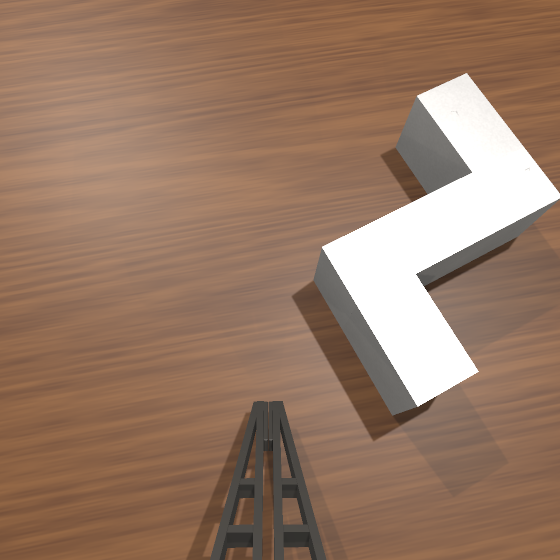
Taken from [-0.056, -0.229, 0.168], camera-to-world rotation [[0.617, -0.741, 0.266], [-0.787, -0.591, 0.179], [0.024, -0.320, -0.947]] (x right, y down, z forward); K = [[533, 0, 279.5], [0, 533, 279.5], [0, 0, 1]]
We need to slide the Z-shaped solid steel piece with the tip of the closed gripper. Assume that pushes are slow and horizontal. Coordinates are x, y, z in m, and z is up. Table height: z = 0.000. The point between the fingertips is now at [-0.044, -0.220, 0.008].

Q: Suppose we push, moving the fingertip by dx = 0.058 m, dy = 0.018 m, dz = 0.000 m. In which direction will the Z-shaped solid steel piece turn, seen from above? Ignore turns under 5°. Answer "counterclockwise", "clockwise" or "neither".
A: clockwise

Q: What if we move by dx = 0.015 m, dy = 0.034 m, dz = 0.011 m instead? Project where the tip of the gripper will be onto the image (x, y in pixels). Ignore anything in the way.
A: [207, 288]

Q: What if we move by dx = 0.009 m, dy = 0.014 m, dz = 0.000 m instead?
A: [251, 354]

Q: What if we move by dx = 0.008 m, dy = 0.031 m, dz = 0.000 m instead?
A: [207, 321]
